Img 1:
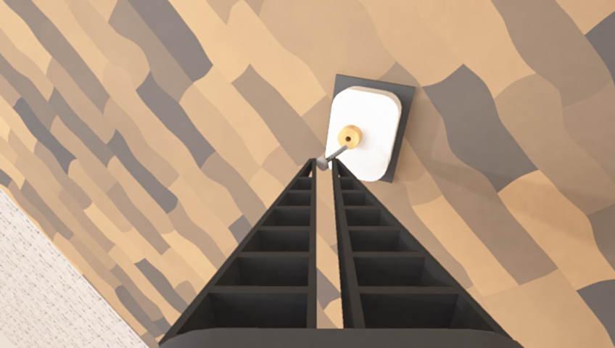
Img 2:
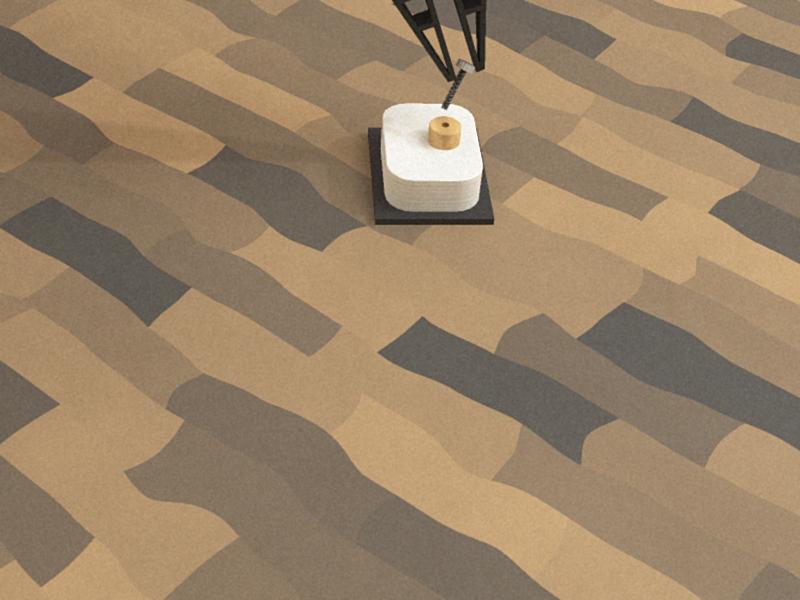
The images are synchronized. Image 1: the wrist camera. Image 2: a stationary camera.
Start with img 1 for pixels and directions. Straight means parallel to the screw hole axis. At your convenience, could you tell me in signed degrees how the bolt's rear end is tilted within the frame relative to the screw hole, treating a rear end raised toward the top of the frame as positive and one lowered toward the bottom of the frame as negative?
-17°
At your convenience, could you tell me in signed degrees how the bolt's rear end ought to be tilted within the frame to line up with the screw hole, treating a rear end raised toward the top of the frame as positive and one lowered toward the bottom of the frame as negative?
+17°
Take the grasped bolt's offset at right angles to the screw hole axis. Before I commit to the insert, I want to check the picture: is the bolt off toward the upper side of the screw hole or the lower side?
It's off toward the lower side in the picture.
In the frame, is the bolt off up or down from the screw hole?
down
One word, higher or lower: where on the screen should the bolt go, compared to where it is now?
higher
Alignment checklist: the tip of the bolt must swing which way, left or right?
left
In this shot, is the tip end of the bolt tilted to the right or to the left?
It's tilted to the right.
